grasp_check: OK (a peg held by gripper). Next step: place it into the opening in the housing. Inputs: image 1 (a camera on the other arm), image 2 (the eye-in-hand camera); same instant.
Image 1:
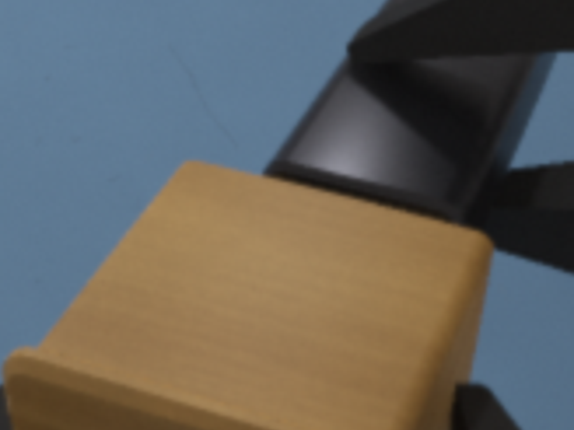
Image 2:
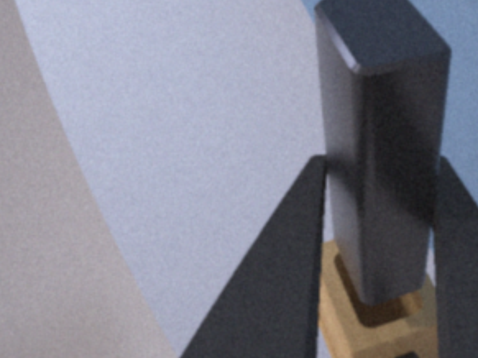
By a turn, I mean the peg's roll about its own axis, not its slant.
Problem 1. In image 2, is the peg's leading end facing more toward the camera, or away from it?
Away
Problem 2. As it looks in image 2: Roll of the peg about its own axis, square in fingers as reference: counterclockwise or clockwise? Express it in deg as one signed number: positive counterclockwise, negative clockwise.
+22
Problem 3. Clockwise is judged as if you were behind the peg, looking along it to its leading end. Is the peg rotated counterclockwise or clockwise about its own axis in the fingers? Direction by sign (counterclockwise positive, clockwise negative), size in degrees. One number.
+22
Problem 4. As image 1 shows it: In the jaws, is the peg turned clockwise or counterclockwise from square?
Clockwise
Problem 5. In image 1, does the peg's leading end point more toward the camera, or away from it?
Toward
